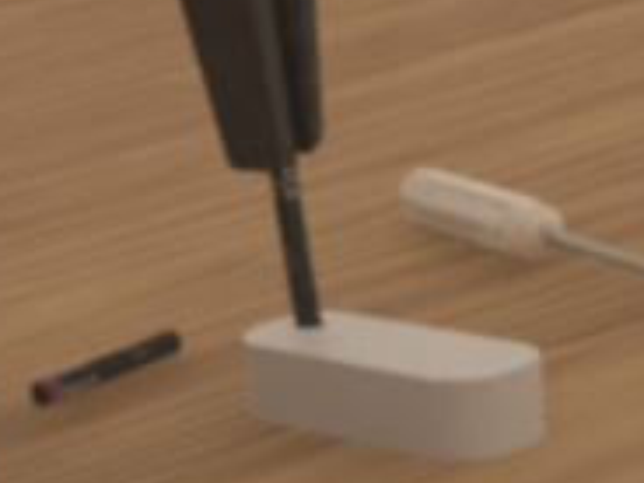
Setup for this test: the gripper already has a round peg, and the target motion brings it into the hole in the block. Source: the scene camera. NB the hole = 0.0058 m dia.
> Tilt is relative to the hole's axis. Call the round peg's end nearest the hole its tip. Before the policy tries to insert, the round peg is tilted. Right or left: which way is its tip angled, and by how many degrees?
Right, 4.2 degrees
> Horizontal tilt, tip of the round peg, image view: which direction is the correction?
Left
